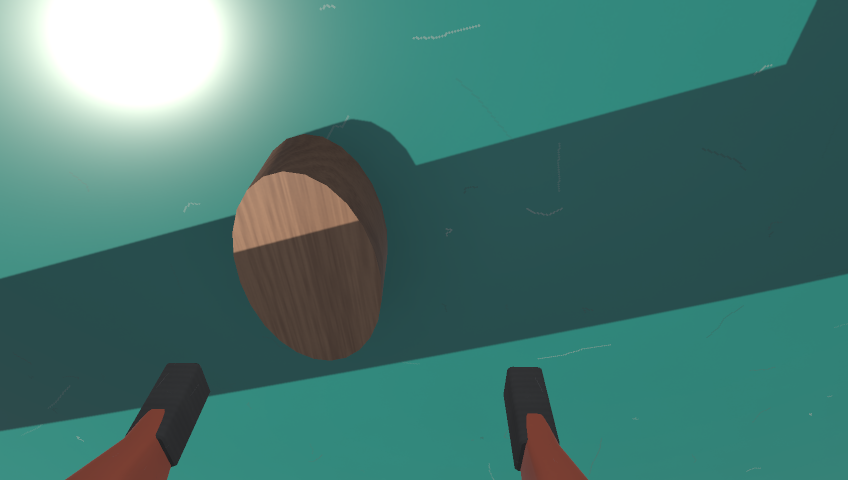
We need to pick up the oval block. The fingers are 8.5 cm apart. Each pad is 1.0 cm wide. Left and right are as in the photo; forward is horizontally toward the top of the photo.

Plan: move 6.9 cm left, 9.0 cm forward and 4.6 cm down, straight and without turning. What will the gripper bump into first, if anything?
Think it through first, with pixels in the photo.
Path of the gripper's tip: (355, 379) to (81, 2)
Height above the table: 5.4 cm to 0.8 cm
Nothing is in the way.
Answer: Nothing
